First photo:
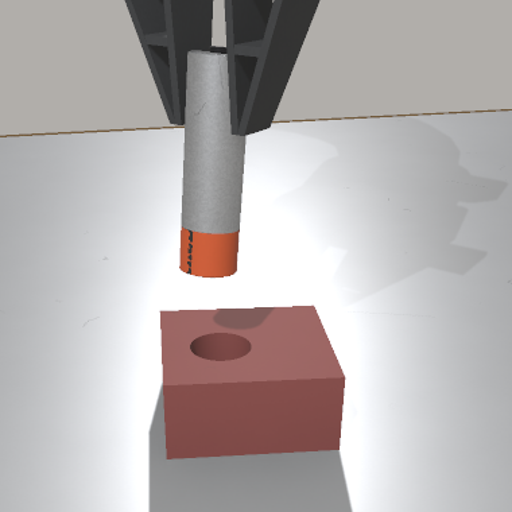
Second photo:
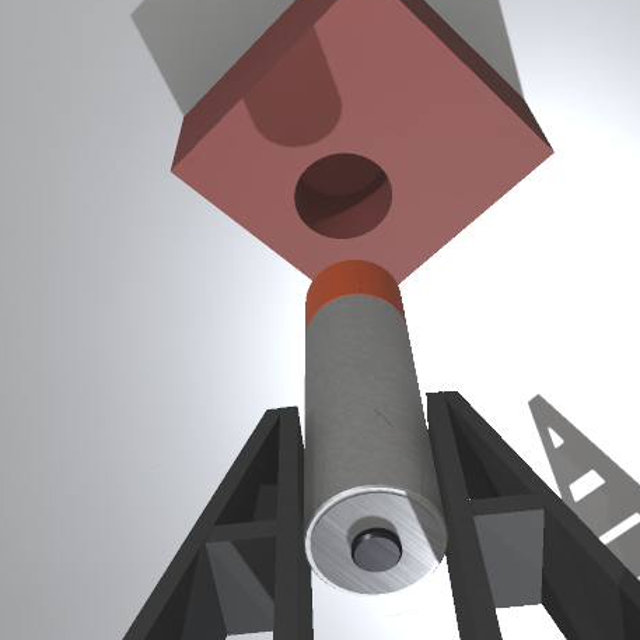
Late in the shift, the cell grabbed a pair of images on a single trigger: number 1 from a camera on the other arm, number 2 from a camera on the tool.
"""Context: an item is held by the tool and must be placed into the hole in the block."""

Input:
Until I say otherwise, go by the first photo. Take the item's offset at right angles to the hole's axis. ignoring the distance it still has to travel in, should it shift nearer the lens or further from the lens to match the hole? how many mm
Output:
further from the lens, 3.9 mm
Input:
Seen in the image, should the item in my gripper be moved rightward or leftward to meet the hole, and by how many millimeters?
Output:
Rightward, 3.0 mm
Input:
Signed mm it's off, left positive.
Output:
3.0 mm
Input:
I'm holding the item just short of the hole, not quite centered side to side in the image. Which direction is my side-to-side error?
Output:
Leftward.
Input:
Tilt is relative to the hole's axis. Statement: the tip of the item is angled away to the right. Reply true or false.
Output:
false
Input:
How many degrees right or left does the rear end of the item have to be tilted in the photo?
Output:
4° left.
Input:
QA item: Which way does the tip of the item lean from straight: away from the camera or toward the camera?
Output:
The tip leans 6° toward the camera.
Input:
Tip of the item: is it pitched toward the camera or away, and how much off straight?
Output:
Toward, 6°
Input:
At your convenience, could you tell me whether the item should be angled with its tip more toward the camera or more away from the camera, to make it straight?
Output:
Away
